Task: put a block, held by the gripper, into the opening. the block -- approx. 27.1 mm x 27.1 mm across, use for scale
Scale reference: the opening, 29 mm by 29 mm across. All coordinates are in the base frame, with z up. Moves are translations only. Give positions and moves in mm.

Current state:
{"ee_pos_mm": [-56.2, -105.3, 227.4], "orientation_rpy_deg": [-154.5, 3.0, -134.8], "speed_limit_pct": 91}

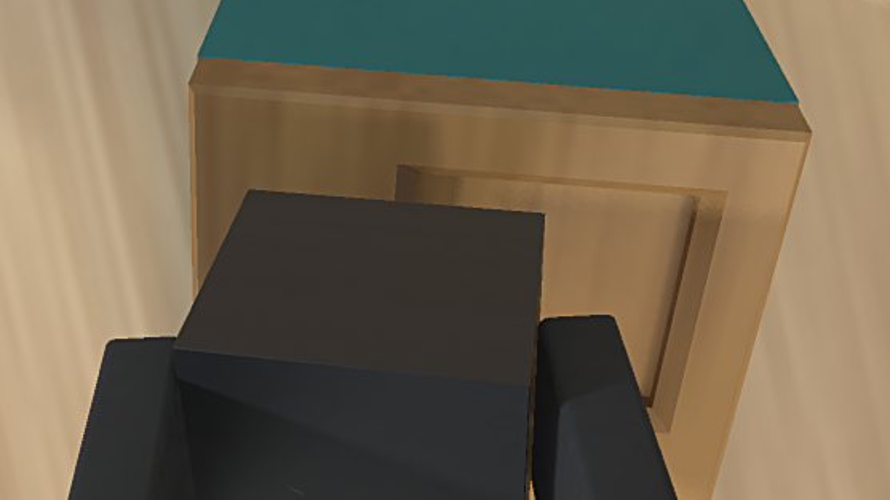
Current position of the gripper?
[-56.2, -105.3, 227.4]
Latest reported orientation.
[-154.5, 3.0, -134.8]
